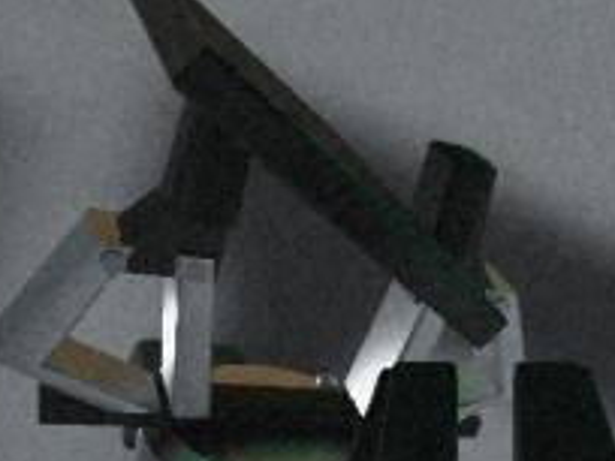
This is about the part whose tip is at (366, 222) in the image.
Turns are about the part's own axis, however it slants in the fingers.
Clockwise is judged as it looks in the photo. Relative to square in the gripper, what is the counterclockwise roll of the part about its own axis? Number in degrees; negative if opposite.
-31
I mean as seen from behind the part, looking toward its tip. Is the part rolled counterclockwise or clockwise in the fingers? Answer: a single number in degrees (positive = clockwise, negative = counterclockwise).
-31
